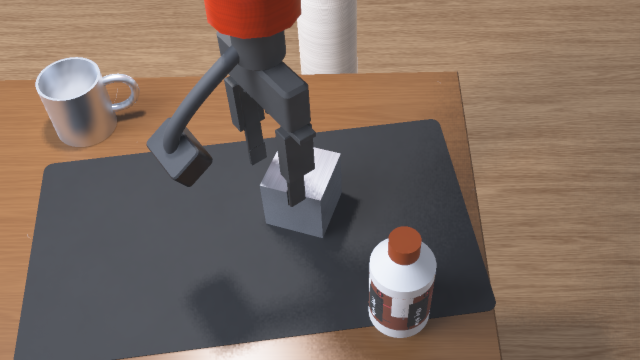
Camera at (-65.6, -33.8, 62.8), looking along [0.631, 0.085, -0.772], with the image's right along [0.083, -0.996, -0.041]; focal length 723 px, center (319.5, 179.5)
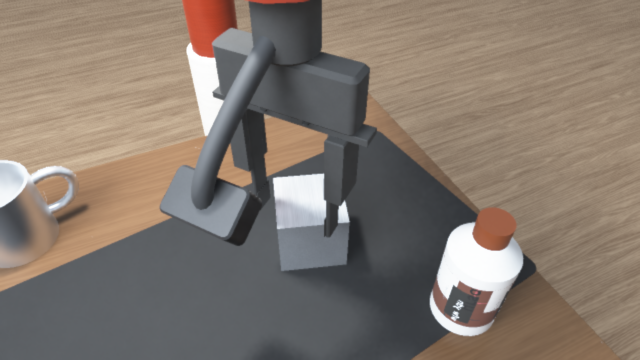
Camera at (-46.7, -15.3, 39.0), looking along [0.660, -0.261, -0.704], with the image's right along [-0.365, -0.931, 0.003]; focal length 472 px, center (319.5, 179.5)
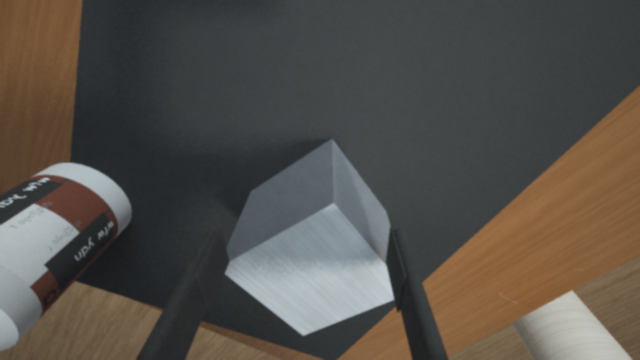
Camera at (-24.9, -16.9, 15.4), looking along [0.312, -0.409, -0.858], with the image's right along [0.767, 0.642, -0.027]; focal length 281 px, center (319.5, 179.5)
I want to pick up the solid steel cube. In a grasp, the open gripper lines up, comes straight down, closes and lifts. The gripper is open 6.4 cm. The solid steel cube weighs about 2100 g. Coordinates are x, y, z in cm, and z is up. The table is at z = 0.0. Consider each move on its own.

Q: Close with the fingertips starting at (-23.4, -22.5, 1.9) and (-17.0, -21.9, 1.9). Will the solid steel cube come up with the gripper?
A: No

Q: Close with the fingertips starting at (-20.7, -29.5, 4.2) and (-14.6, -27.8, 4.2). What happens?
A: It slips out as the fingers close.
